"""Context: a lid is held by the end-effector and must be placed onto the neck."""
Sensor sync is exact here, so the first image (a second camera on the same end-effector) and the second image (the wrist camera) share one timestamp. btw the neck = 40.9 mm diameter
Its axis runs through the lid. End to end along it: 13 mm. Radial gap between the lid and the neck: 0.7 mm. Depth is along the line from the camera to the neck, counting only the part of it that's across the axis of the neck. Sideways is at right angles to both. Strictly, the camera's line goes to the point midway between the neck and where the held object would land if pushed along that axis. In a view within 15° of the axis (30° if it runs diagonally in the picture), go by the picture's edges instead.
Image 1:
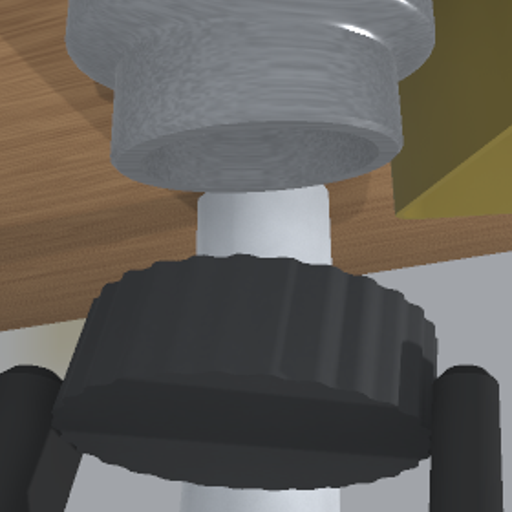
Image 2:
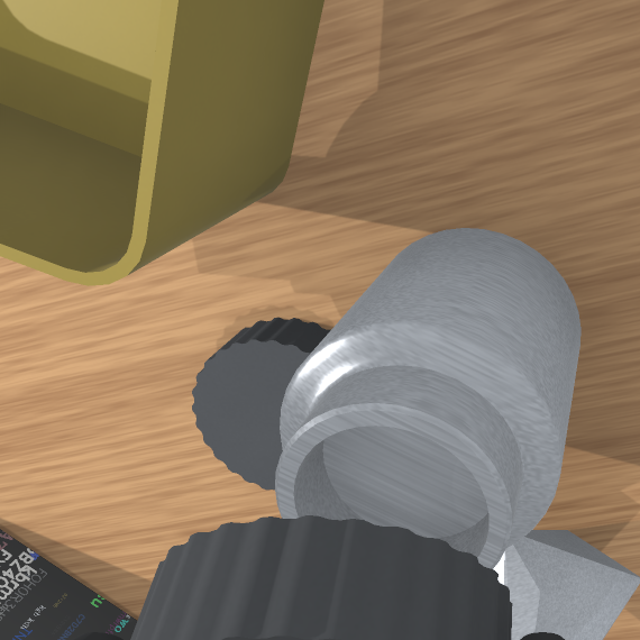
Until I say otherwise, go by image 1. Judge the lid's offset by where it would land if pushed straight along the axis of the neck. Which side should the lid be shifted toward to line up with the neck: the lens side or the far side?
the lens side

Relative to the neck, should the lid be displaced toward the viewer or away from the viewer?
Toward the viewer

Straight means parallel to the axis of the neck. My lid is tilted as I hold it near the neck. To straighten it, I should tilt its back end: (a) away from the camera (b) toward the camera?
a

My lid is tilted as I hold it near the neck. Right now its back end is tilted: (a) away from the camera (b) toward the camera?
b

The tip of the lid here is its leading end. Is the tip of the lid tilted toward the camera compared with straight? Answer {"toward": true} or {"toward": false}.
{"toward": false}

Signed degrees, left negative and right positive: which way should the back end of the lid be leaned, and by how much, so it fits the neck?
+11°

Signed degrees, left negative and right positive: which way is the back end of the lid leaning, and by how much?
-11°

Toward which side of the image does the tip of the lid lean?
Right
